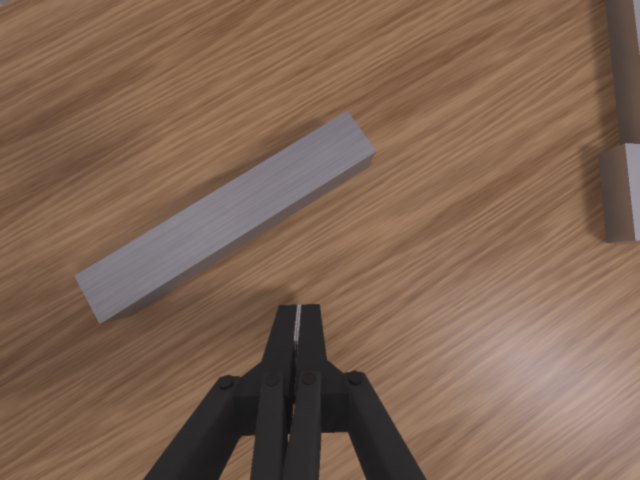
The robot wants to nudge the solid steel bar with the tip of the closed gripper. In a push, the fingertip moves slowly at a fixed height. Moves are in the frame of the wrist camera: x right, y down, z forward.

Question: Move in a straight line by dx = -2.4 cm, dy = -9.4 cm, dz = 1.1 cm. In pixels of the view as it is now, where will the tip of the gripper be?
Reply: (258, 143)

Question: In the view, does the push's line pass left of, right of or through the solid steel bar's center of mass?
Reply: Right of it

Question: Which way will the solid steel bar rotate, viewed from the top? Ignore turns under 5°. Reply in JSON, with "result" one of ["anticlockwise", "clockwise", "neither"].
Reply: {"result": "anticlockwise"}

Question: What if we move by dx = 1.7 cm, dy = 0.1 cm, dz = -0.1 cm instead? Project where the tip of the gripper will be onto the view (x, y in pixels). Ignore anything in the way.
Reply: (334, 322)

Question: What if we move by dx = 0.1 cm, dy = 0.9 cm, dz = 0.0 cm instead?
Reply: (301, 338)

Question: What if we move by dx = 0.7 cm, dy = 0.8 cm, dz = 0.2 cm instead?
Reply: (314, 334)
